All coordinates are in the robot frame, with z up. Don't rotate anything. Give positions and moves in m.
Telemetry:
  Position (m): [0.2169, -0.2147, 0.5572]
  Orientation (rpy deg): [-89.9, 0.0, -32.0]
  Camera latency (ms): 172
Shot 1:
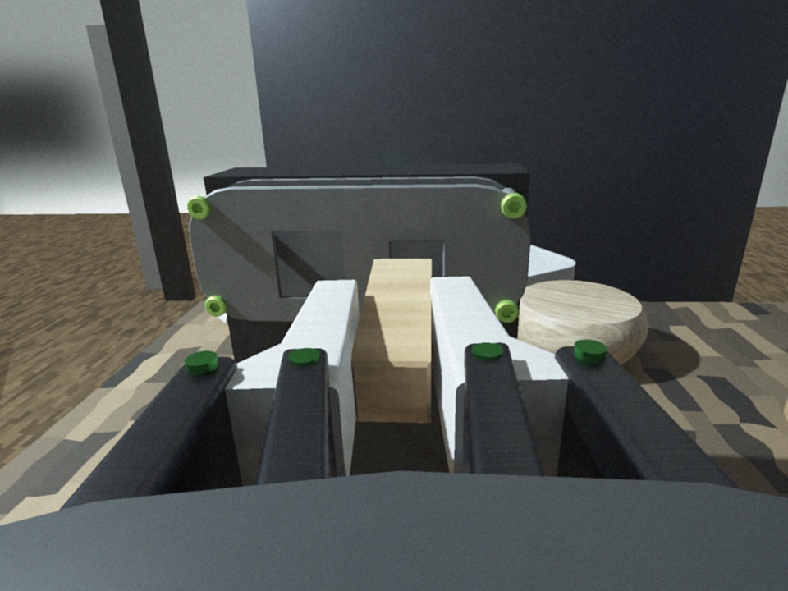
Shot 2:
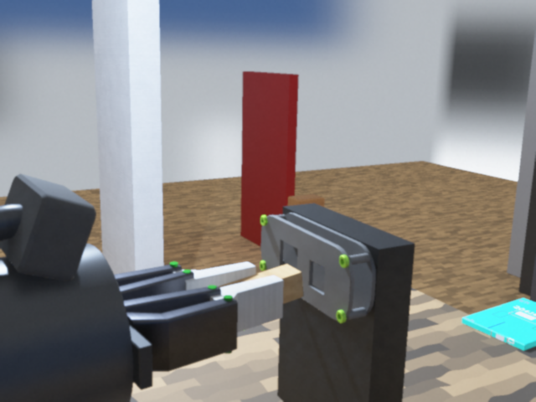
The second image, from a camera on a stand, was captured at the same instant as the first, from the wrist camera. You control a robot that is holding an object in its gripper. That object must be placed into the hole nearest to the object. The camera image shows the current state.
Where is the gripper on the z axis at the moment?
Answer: 0.5572
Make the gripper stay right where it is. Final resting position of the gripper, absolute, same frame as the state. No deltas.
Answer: [0.2169, -0.2147, 0.5572]
